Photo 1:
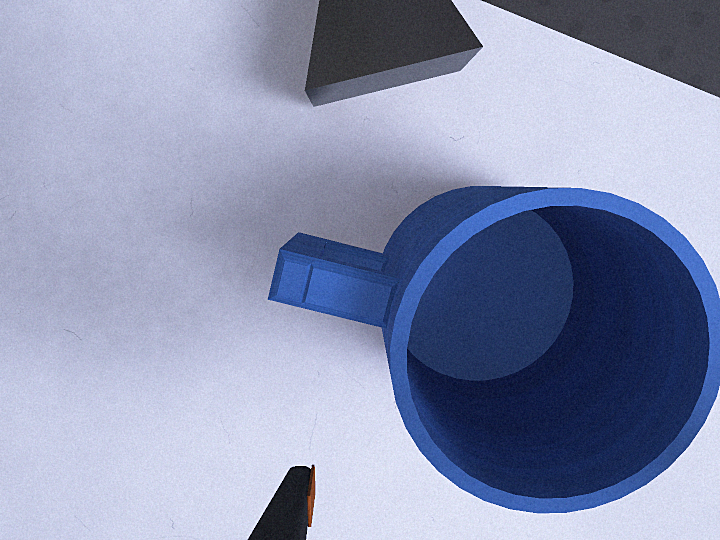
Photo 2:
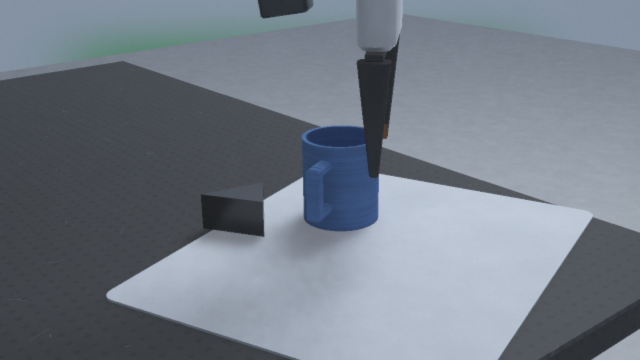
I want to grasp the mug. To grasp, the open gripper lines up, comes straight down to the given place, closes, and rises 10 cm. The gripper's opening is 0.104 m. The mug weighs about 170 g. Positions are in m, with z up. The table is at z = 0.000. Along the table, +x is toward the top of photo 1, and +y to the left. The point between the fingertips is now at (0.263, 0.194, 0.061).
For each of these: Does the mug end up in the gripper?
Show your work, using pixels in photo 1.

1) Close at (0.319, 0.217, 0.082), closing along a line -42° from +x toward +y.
Open fingertips: (278, 444) and (648, 50)
Their height above the table: 0.082 m
Way in: clear.
Between the pads: nothing. They close 0.004 m short of it.
Answer: No
